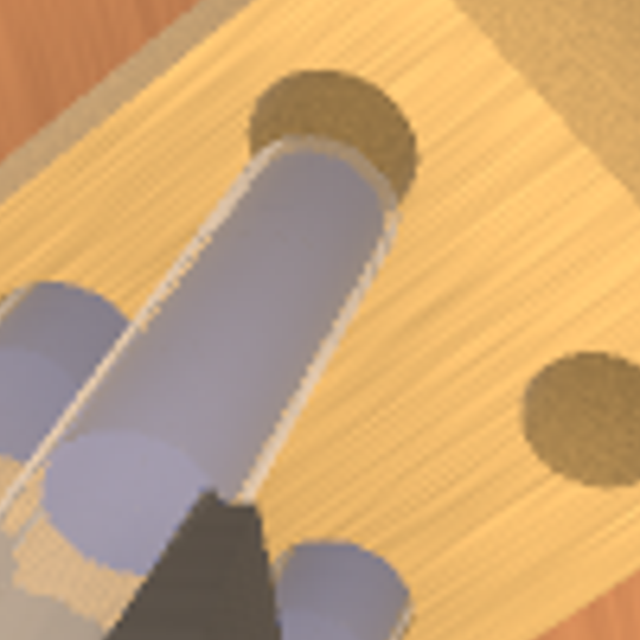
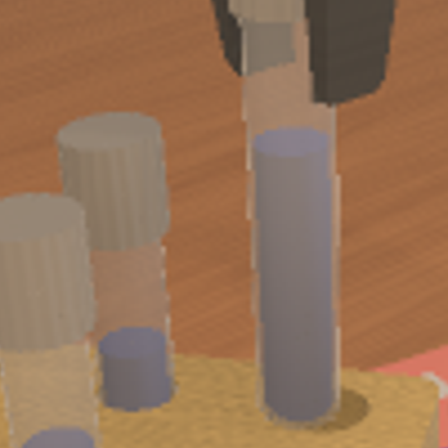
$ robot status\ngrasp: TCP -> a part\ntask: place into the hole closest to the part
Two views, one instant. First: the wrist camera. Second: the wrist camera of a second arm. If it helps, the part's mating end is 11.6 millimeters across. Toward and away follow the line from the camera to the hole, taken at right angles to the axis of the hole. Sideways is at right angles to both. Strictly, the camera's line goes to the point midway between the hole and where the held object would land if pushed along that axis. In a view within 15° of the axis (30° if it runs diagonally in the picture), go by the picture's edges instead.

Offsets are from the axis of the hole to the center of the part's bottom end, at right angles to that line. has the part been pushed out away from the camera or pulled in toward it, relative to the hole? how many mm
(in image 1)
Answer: pushed out away from the camera, 3.8 mm
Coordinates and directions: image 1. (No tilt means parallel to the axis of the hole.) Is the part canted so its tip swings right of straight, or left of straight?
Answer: Left
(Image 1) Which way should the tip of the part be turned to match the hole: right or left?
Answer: Right
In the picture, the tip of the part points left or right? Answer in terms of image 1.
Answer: left
